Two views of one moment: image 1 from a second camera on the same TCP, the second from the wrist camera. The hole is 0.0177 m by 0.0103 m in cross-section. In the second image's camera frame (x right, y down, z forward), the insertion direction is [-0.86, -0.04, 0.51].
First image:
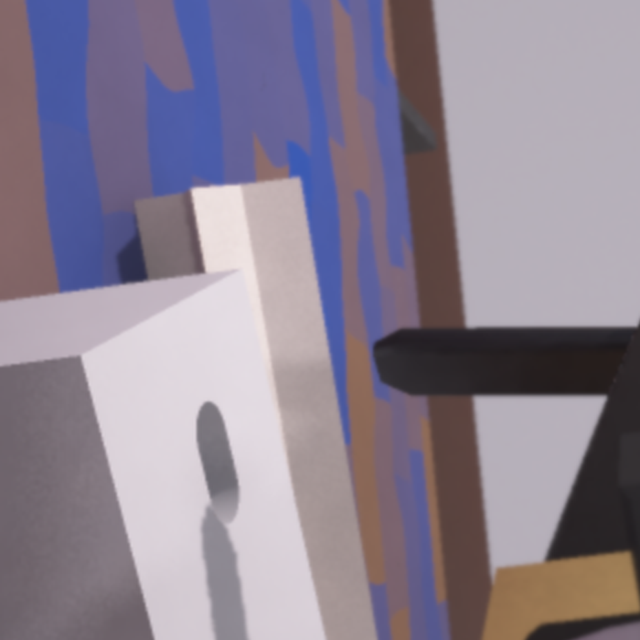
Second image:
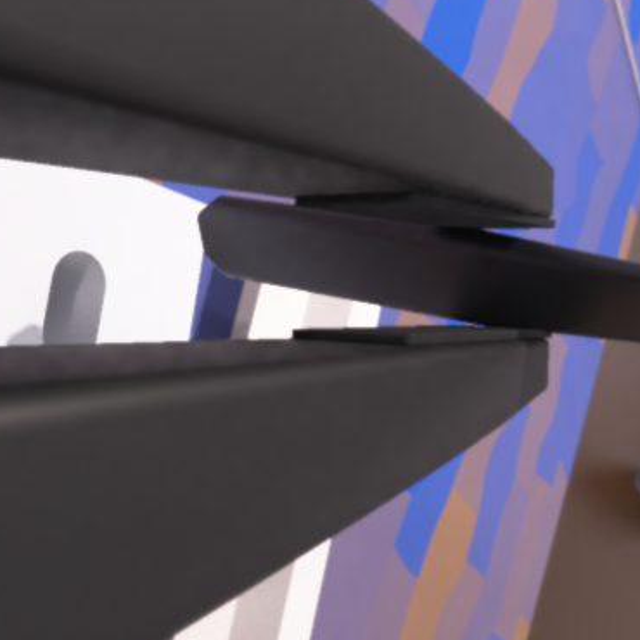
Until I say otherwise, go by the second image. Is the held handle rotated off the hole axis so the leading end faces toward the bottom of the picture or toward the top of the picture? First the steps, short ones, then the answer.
Leading end at (207, 233)
50 mm back along its center line: (514, 283)
If it were straight, that would be at (525, 229)
The difference has a component of 54.8 px toward the bottom of the picture
At about 8.66 px/mm, that's 54.8 / 8.66 = 6.3 mm
Its rear end leans asin(6.3 / 50) = 7° that way, so its leading end points toward the top of the picture
=> up
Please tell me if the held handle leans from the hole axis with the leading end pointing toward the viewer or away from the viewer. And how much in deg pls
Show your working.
If it were straight, the held handle would be seen about 46° from end-on
It's seen about 44° from end-on
Its rear end leans 46 - 44 = 2° toward the viewer, so its leading end points away from the viewer
=> away, 2 deg
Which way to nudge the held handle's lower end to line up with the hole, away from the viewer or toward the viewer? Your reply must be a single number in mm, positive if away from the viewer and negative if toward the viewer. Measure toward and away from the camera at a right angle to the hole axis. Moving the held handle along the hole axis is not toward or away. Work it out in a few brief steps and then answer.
The second image: leading end at (207, 233), hole at (75, 307)
The first image: leading end at (378, 362), hole at (218, 462)
Let g be the gap along the axis, d the offset away from the second image's camera, and s the offset downward in the second image
s ≈ -11.2 mm
In the second image it looks 17.1 mm out along the axis: 0.63 g + 0.78 d + 0.04 s = 17.1
In the first image it looks 21.9 mm out along the axis: 0.92 g + 0.34 d + 0.19 s = 21.9
Solving: g = 25.4 mm, d = 2.0 mm
=> -2.0
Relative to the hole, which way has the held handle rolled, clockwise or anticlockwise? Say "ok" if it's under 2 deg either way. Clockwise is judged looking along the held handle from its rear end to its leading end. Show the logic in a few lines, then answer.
Across its leading end, its midline runs from (202, 209) to (211, 256)
Matched to the hole, that would run from (213, 209) to (200, 257)
So it's rolled about 34° anticlockwise
=> anticlockwise
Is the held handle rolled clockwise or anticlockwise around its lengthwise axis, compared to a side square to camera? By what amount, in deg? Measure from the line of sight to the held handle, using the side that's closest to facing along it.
anticlockwise, 26 deg
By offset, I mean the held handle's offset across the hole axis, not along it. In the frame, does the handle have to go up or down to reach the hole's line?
It has to go down in the frame.
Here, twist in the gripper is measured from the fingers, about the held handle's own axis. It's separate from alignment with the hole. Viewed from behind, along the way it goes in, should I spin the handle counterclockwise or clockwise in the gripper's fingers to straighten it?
clockwise
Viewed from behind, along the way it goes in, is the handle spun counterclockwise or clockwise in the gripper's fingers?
counterclockwise
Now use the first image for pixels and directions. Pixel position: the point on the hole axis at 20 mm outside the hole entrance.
(357, 445)
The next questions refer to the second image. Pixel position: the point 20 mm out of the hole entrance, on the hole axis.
(168, 311)
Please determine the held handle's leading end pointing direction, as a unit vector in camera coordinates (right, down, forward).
[-0.83, -0.16, 0.53]
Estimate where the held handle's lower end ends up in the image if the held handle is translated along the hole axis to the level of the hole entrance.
(86, 234)
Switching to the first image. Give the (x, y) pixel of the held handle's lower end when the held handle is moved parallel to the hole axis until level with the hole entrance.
(198, 386)
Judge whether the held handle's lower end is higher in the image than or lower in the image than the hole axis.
higher
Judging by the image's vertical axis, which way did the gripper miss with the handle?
Up
